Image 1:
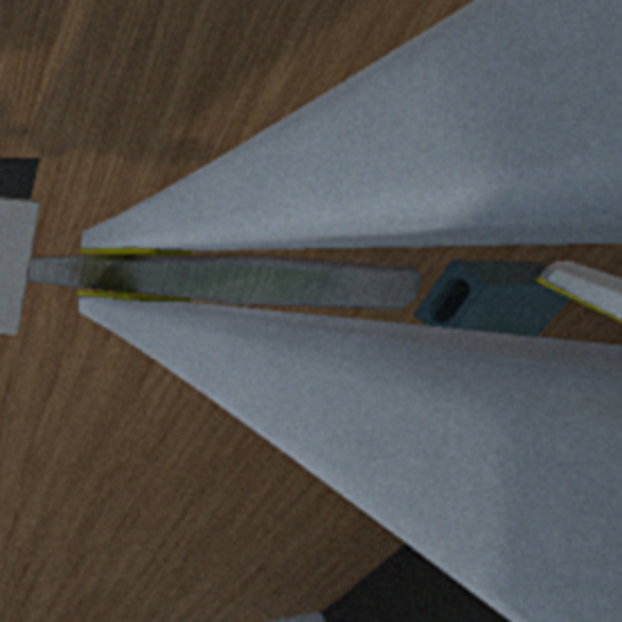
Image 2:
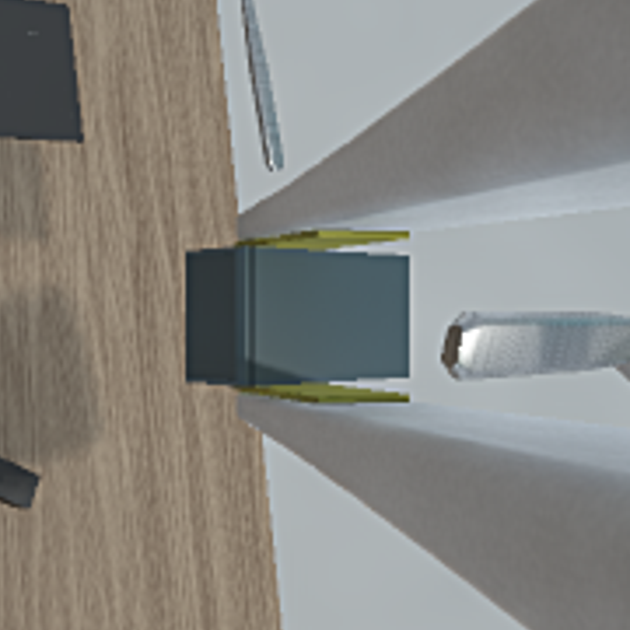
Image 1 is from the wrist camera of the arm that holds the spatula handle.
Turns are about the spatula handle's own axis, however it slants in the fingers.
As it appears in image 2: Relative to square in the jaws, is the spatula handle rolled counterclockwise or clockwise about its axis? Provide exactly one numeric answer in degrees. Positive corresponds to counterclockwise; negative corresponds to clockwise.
20

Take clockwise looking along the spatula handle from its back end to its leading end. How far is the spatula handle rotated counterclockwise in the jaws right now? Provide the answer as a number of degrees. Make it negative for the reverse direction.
-20
